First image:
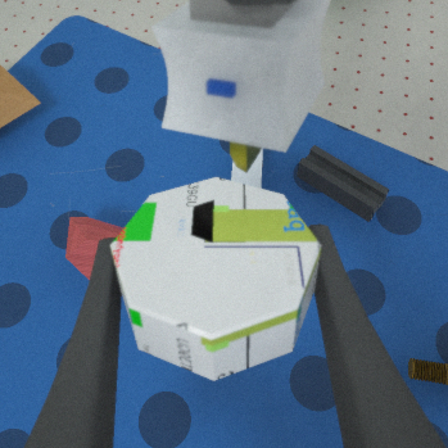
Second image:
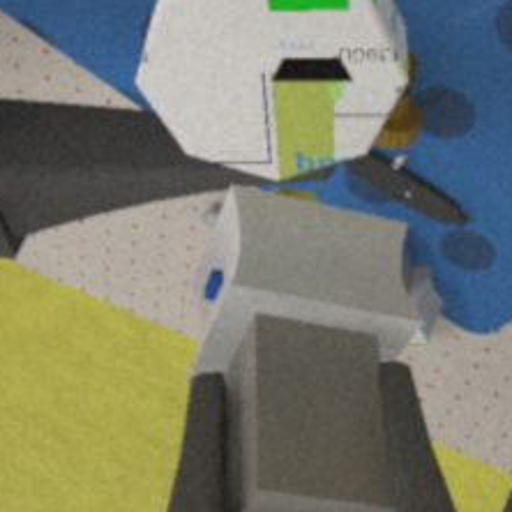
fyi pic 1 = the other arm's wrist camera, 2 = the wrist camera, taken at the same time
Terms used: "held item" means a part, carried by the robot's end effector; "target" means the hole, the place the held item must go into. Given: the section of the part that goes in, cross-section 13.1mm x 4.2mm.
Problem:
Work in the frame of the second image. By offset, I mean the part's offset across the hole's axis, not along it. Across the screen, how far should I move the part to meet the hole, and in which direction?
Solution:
2 mm to the right
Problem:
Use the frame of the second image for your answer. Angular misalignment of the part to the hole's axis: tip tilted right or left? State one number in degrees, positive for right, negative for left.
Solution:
-5
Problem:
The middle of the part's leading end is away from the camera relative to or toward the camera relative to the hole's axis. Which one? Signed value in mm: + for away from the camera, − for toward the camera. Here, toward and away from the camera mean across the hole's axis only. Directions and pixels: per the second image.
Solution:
11
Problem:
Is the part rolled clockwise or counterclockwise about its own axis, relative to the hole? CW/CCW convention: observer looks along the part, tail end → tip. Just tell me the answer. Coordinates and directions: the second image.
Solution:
Clockwise
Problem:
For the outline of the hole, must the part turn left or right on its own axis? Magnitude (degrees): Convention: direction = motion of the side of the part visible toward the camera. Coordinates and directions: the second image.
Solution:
Left, 22°
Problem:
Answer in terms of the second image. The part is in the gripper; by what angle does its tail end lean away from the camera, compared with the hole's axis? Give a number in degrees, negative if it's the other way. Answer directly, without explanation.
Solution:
0
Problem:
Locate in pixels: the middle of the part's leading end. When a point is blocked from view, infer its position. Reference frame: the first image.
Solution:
[247, 160]
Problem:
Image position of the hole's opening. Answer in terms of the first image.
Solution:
[202, 220]
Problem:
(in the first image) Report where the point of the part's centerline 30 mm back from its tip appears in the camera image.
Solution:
[248, 20]
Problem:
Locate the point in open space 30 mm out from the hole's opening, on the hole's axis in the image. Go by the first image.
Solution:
[195, 115]
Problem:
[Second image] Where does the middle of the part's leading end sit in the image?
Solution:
[293, 195]
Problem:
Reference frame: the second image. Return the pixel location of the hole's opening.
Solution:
[311, 69]
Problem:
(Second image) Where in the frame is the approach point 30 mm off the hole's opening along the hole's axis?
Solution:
[305, 191]
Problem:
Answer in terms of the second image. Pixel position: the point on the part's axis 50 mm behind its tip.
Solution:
[305, 462]
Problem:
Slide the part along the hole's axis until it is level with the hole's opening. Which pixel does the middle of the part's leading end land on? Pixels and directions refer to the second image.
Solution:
[298, 117]
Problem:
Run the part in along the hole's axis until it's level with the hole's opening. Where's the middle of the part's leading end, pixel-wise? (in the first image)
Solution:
[246, 228]
